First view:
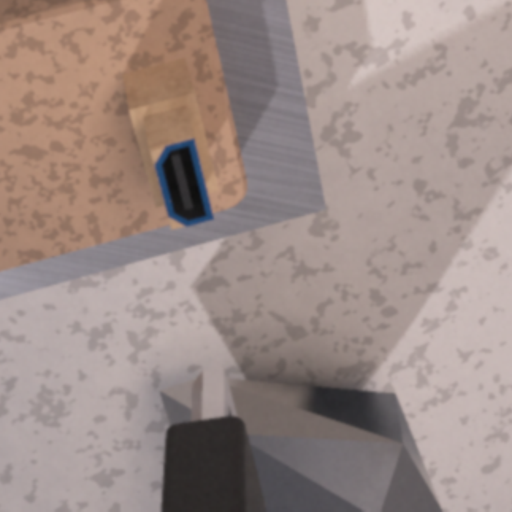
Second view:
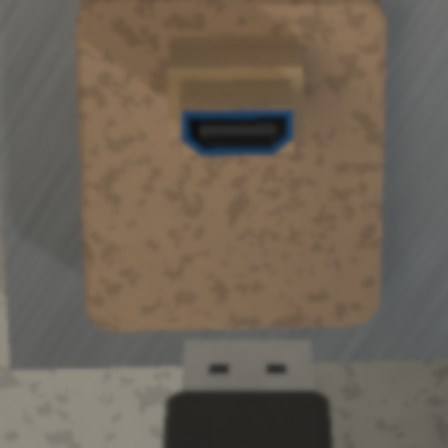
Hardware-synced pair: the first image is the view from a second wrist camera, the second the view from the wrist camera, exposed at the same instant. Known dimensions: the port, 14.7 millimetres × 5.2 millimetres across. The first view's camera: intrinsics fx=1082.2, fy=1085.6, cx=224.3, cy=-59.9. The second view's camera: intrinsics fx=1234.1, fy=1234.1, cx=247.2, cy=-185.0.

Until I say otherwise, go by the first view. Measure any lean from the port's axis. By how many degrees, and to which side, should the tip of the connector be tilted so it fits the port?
10° to the left

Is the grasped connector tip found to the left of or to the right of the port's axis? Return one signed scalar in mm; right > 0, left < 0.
-2.2
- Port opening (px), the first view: x=182, y=185
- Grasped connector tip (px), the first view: x=217, y=408
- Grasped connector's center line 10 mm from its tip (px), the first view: x=217, y=475
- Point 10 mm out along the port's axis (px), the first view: x=191, y=222
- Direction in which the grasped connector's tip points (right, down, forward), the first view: [0.00, -0.39, 0.92]
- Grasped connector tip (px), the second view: x=247, y=352
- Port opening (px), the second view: x=237, y=132
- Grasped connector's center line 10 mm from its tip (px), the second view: x=247, y=428
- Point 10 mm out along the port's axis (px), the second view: x=239, y=167
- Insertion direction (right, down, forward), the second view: [-0.03, -0.23, 0.97]
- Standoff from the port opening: 47.1 mm
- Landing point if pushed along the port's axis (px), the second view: x=236, y=146
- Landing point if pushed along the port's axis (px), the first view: x=170, y=188

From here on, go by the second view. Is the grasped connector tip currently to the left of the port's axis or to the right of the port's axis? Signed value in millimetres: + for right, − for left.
-0.2

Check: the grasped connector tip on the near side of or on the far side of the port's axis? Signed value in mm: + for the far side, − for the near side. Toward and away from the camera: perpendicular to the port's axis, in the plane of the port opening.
2.2

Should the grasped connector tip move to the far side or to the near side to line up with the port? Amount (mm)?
Near side, 2.2 mm
